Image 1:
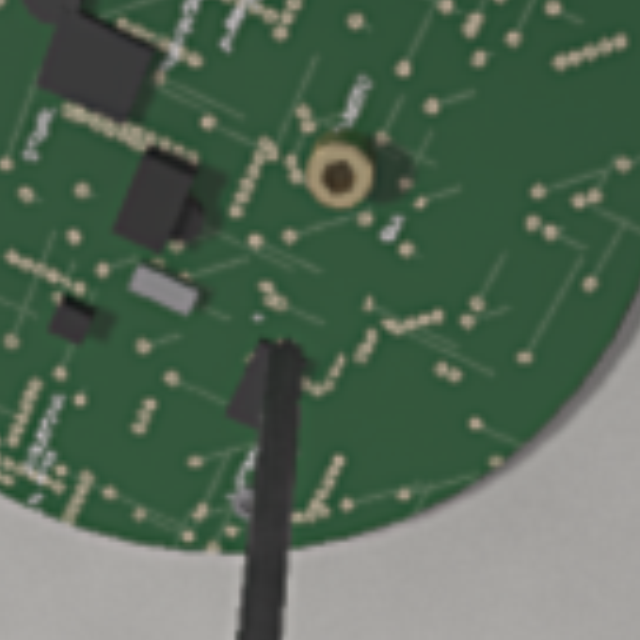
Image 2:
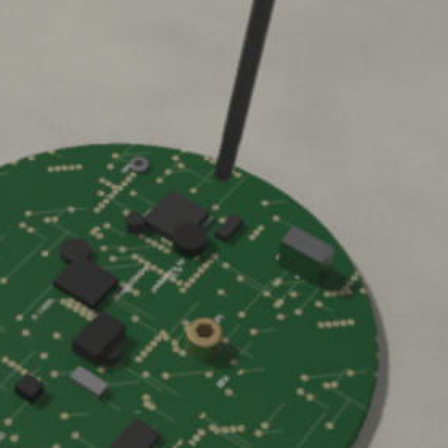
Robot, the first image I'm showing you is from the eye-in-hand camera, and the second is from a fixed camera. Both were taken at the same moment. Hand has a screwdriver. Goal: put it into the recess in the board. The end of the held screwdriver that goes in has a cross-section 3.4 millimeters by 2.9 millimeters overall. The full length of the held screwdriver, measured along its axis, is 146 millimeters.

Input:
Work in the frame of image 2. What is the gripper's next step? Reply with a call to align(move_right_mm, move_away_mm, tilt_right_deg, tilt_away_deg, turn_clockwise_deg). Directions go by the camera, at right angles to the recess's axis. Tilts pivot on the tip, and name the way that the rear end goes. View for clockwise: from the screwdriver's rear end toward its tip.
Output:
align(-0.4, -0.6, -5, 3, 16)
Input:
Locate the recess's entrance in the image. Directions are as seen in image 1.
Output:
(338, 177)
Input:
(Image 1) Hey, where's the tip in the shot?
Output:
(286, 353)
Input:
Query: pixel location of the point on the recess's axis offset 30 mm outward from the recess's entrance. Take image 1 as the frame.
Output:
(302, 296)
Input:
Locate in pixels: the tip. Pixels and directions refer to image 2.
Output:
(222, 175)
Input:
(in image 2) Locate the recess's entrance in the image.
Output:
(204, 330)
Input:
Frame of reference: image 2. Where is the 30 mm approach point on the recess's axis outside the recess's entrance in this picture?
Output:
(215, 229)
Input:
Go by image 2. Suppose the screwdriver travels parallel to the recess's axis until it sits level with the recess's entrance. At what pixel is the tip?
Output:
(207, 328)
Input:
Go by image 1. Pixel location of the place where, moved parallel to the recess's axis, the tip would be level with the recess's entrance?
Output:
(341, 171)
